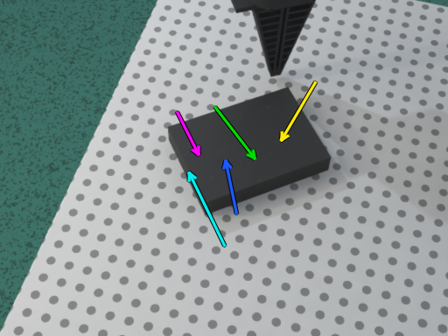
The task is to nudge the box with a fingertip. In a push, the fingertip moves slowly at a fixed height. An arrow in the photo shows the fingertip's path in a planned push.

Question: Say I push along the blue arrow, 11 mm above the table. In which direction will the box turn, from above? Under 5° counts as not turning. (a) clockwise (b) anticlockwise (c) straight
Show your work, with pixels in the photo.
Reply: The push goes from [236, 213] to [225, 160].
In the photo, it goes mostly up.
The center of mass is at [248, 148].
The push's line passes left of the center of mass.
Pushing up, left of the center of mass, turns it clockwise.
Answer: a
